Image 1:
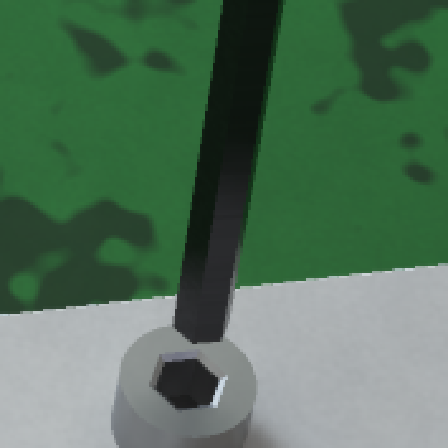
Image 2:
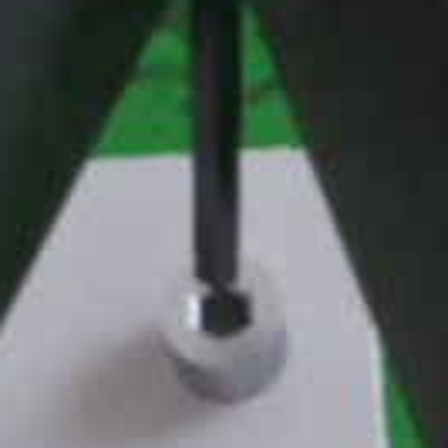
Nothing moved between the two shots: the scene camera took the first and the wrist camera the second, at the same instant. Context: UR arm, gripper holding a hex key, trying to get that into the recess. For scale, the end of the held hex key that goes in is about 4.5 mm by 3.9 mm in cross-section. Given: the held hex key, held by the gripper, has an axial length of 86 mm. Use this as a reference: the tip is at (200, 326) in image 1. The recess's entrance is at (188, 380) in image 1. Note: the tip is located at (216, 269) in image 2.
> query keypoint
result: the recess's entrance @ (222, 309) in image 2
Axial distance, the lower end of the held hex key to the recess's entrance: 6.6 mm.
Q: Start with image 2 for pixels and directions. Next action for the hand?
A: Swing the hex key's rear end 6° left, pivoting on its tip. Then push it straight in.

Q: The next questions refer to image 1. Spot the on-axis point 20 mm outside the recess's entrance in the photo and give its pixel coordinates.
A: (223, 220)

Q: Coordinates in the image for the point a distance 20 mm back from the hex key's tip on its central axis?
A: (231, 137)

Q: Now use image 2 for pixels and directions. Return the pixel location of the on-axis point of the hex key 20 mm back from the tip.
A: (216, 131)

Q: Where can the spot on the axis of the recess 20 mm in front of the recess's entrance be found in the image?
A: (194, 177)

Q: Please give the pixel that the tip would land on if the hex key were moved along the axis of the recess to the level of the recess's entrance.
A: (225, 310)

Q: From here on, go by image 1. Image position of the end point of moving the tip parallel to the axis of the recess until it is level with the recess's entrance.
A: (189, 377)

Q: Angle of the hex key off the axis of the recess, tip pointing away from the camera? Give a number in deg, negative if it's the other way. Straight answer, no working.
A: -6

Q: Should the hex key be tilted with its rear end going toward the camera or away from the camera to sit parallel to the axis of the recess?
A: toward
